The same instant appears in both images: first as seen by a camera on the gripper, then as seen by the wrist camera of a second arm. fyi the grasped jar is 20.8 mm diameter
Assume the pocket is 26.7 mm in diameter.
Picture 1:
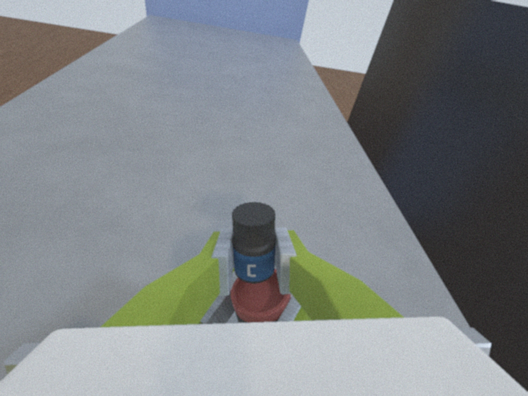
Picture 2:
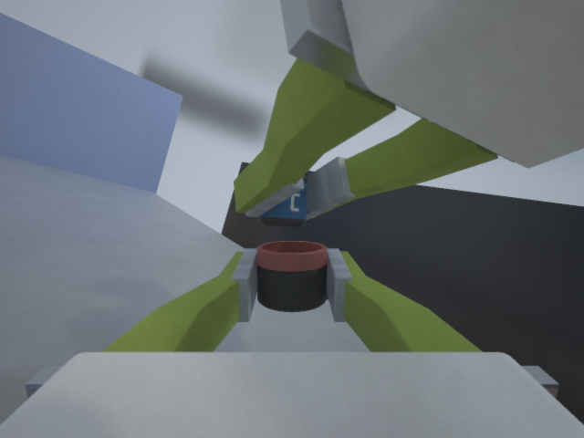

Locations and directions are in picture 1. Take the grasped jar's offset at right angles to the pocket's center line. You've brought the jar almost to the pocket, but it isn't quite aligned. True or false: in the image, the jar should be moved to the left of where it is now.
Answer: False
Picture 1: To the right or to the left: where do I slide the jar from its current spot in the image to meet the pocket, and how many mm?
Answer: To the right, 1.0 mm
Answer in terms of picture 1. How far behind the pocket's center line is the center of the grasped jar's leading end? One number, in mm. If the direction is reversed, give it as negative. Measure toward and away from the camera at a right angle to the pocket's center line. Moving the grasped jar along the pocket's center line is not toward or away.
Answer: 5.1
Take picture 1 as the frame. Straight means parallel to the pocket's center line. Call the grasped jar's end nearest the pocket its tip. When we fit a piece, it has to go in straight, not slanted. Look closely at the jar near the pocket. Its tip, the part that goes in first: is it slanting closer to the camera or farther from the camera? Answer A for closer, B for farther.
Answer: A
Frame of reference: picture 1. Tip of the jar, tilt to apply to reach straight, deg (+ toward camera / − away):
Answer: -3°
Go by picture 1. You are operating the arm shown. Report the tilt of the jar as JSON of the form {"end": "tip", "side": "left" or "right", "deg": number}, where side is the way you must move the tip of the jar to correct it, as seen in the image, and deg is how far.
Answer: {"end": "tip", "side": "right", "deg": 8}
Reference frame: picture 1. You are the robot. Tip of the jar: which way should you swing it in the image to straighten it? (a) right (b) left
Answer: a
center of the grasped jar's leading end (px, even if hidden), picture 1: [254, 270]
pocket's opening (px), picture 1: [260, 289]
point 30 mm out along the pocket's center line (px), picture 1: [252, 247]
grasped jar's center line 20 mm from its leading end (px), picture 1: [254, 240]
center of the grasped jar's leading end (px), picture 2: [282, 226]
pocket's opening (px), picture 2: [291, 246]
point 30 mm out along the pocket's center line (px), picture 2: [291, 178]
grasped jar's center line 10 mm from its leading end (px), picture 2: [283, 204]
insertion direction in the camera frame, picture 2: [0.00, 1.00, 0.10]
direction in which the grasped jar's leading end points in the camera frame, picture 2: [-0.06, 1.00, -0.03]
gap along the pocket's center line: 8.7 mm
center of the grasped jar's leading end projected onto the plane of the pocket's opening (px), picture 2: [282, 245]
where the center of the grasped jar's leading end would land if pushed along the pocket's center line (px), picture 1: [256, 281]
